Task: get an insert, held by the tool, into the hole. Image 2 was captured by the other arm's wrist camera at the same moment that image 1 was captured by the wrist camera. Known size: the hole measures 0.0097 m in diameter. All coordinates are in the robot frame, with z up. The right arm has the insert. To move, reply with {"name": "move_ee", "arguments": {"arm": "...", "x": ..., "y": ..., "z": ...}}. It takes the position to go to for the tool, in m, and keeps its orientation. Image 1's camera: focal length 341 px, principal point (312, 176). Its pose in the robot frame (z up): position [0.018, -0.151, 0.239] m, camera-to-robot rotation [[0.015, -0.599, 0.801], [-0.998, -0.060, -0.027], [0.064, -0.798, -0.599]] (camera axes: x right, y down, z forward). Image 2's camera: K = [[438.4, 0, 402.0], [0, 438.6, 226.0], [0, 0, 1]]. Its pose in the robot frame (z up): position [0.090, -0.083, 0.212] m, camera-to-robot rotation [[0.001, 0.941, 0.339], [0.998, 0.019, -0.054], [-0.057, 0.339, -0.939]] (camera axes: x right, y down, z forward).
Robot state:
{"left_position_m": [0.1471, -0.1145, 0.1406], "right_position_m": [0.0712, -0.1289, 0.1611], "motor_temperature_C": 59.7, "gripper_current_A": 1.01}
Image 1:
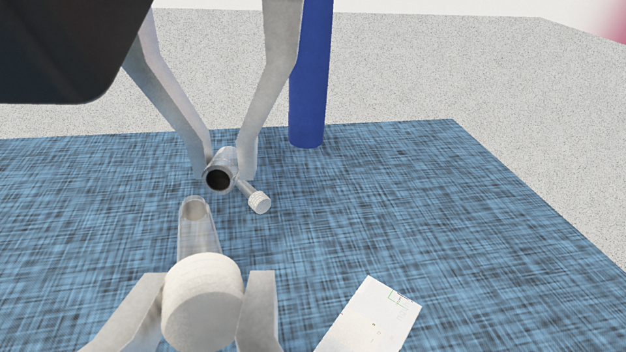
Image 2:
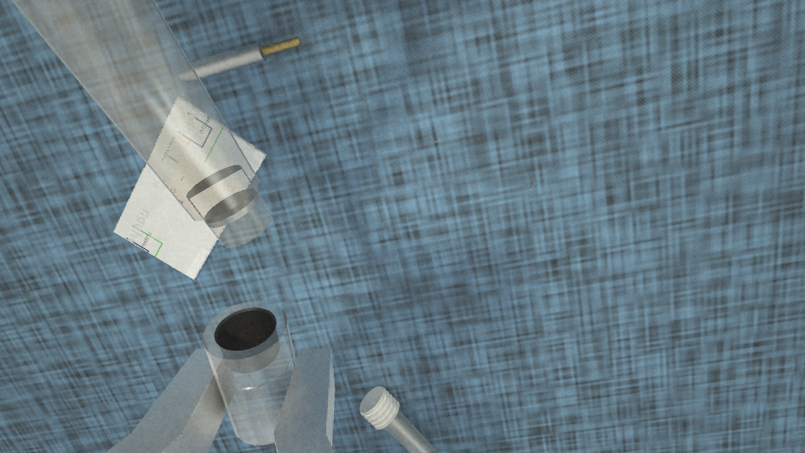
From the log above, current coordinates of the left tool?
[0.1471, -0.1145, 0.1406]

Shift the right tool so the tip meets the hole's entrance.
{"name": "move_ee", "arguments": {"arm": "right", "x": 0.0907, "y": -0.1330, "z": 0.1579}}
